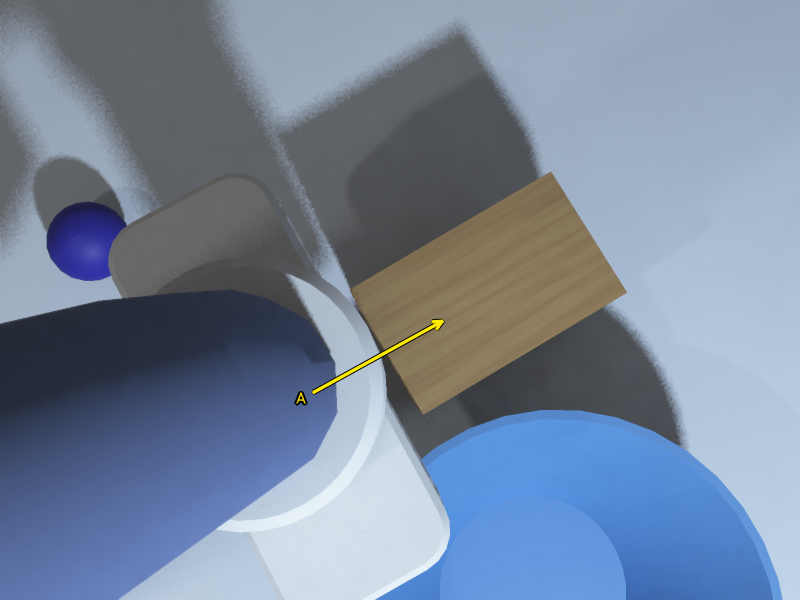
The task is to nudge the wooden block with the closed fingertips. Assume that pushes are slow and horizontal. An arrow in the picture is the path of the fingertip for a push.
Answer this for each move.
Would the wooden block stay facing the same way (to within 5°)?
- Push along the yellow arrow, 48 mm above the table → Yes
